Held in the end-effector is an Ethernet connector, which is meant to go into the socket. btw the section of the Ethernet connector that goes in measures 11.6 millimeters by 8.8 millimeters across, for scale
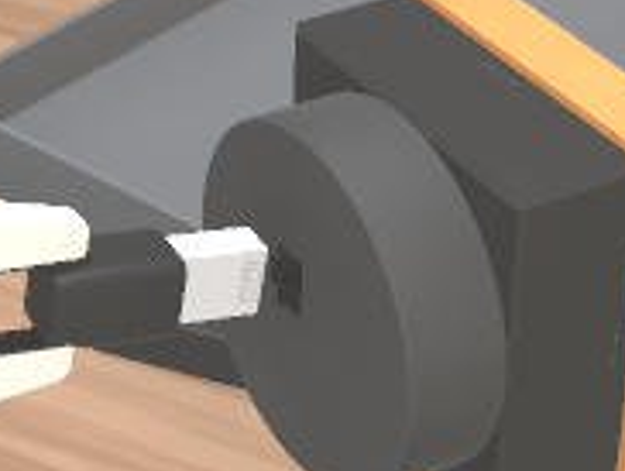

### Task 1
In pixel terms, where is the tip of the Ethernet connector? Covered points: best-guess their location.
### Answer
(253, 269)

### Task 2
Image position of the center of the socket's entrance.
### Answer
(289, 285)

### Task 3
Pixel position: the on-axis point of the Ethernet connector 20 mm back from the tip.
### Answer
(136, 285)

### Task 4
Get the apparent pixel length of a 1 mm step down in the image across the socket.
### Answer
6.5

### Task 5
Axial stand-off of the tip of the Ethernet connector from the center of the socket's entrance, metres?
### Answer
0.0054 m

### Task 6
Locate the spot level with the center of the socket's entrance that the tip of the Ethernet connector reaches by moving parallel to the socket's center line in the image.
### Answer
(283, 260)

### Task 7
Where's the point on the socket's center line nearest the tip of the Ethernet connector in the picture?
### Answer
(259, 294)

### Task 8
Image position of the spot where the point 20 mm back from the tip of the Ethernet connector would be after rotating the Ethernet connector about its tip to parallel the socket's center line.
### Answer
(139, 305)

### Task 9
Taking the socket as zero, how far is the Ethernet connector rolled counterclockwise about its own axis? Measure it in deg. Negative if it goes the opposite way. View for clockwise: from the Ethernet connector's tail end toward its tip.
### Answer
0

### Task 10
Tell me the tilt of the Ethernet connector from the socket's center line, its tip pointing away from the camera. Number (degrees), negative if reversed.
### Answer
2

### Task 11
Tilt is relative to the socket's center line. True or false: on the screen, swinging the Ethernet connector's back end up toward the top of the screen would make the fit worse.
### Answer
True

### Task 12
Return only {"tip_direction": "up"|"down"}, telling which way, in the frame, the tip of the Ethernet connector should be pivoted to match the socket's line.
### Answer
{"tip_direction": "up"}
